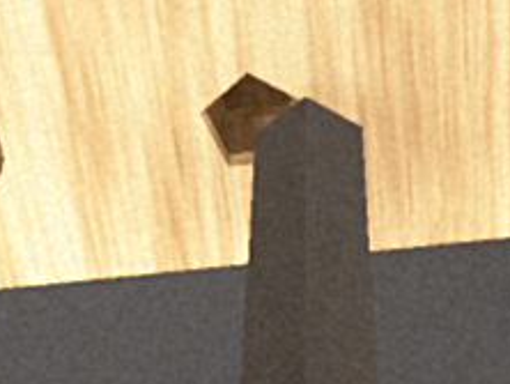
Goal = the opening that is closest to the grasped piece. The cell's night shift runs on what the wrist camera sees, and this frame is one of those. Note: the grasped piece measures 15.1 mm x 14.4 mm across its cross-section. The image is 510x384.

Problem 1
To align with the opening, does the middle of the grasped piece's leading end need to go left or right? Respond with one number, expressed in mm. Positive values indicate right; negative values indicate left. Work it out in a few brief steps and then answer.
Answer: Tip at (310, 142), opening at (254, 123)
Gap along the axis ≈ 6.3 mm
Pushed straight in, it lands at (308, 122)
Its miss has a component of 54.2 px right
Scale that way ≈ 6.91 px/mm
Offset = 54.2 / 6.91 = 7.8 mm
=> -7.8
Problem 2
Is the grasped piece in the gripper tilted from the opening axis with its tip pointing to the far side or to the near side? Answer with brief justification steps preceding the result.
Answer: If it were straight, the grasped piece would be seen about 27° from end-on
It's seen about 32° from end-on
Its back end leans 32 - 27 = 5° to the far side, so its tip points to the near side
=> near side
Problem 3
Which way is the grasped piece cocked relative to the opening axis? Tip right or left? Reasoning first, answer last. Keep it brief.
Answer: Tip at (310, 142)
30 mm back along its center line: (310, 271)
If it were straight, that would be at (318, 253)
The difference has a component of 8.5 px left
At about 8.12 px/mm, that's 8.5 / 8.12 = 1.0 mm
Its back end leans asin(1.0 / 30) = 2° that way, so its tip points right
=> right
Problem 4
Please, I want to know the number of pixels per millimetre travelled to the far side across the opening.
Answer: 6.3
